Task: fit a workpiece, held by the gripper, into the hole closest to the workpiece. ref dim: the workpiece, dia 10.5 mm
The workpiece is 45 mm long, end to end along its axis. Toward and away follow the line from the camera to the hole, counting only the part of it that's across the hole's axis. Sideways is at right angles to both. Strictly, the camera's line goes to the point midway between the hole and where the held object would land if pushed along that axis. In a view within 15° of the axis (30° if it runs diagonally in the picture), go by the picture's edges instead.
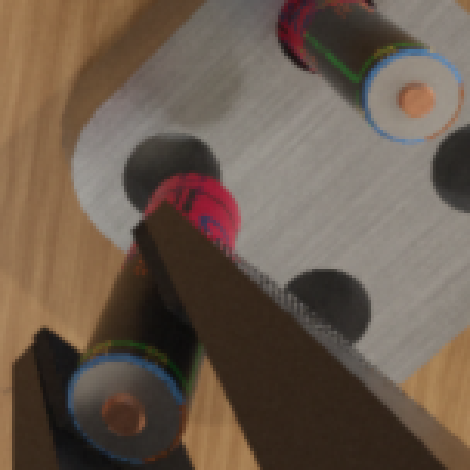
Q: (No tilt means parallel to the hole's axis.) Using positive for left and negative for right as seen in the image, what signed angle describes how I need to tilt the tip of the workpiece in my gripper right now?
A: 17°
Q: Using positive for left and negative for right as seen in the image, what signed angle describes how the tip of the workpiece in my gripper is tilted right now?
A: -17°
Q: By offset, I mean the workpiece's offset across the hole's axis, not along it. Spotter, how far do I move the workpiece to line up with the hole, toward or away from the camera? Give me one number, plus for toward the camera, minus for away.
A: -3 mm
